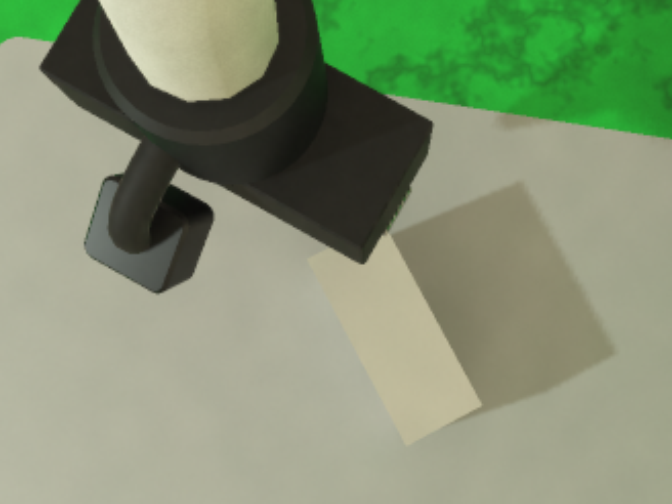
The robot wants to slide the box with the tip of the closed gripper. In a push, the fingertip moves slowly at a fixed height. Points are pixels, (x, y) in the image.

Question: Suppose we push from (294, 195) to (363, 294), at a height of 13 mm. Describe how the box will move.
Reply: It slides along with almost no turn.
